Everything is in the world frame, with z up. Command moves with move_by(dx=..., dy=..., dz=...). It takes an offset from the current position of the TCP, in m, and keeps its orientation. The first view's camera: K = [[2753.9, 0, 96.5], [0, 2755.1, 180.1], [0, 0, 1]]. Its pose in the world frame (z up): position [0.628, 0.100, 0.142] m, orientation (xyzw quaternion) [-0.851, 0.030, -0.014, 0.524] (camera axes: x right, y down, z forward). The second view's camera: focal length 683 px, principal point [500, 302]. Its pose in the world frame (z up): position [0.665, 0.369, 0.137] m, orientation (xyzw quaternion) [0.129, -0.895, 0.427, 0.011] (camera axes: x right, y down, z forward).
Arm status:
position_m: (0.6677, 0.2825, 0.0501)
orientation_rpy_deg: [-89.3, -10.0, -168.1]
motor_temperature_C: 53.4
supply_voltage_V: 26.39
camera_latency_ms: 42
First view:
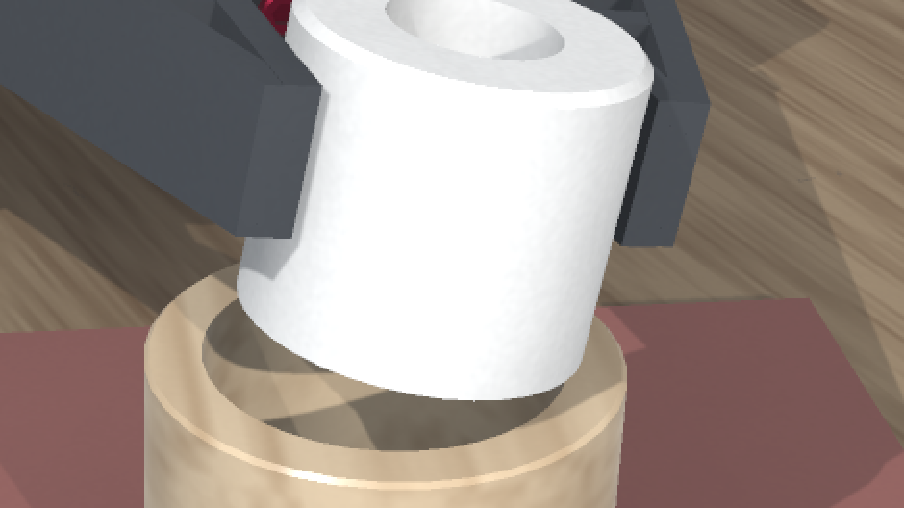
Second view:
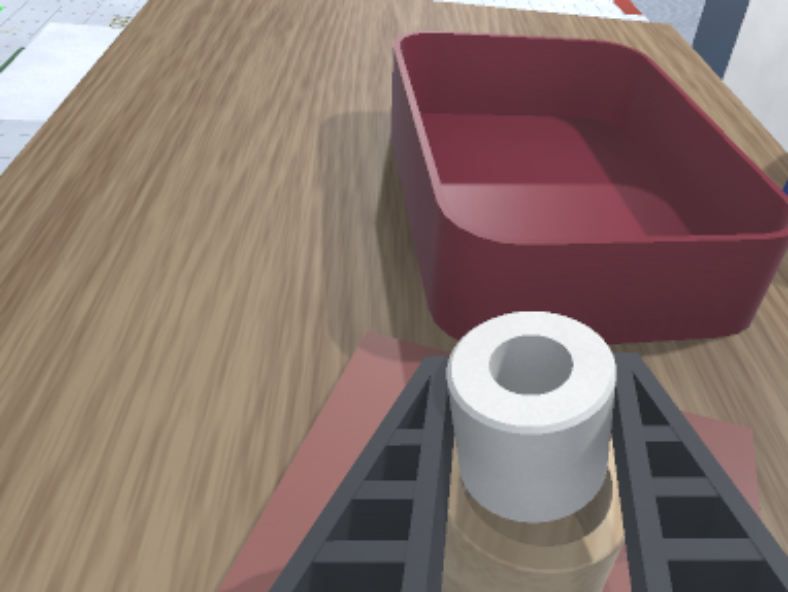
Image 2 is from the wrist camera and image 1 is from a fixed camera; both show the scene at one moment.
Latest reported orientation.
[-89.3, -10.0, -168.1]
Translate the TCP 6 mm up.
move_by(dx=0.0000, dy=0.0000, dz=0.0060)
